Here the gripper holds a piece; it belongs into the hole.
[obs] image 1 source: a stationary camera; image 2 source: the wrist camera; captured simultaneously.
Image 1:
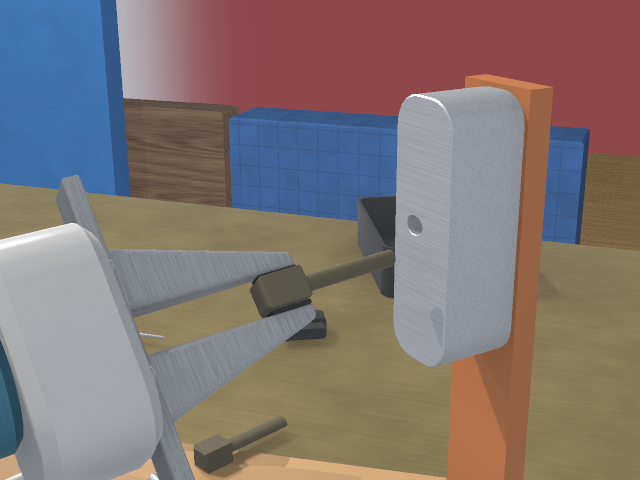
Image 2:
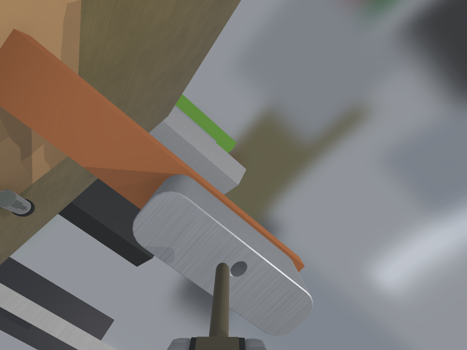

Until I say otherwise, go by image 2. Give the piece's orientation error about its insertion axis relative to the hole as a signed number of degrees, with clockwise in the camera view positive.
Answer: -41°
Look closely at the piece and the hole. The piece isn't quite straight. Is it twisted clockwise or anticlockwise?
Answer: anticlockwise
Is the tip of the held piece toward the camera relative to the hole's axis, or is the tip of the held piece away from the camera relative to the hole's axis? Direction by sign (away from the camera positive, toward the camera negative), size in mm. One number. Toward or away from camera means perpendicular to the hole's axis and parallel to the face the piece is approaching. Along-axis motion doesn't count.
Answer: -7.6
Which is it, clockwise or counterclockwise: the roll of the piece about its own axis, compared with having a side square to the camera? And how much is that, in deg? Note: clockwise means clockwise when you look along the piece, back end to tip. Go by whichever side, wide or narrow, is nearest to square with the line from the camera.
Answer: Counterclockwise, 2 degrees
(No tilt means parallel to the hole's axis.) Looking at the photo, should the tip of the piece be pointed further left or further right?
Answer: It should be pointed further left.
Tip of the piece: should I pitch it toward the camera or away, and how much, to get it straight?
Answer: Toward, 2°
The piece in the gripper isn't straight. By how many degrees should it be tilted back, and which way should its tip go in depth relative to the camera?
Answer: 2°, tip toward the camera
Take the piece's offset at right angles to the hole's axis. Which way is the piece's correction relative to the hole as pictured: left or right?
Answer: Right
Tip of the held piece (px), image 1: (389, 258)
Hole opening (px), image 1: (414, 225)
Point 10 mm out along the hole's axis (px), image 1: (391, 229)
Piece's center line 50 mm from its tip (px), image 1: (269, 295)
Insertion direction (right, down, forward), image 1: [0.86, -0.17, 0.48]
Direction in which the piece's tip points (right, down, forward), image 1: [0.84, -0.24, 0.48]
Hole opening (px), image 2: (238, 269)
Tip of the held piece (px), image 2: (222, 271)
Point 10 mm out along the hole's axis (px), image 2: (240, 283)
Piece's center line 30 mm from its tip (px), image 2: (219, 329)
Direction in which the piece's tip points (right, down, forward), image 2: [-0.01, -0.21, 0.98]
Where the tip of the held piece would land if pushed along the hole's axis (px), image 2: (221, 257)
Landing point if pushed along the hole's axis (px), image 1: (413, 252)
